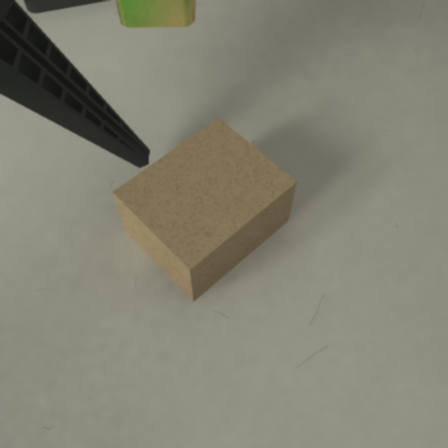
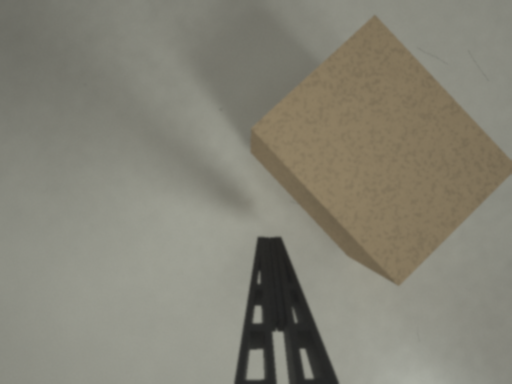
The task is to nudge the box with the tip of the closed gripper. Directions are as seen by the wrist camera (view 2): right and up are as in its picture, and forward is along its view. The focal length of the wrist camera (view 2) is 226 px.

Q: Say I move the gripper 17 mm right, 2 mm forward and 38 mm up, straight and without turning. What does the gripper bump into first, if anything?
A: The box

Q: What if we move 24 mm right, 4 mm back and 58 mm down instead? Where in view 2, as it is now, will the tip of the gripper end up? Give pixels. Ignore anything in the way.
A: (320, 367)

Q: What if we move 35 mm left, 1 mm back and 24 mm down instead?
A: (195, 292)
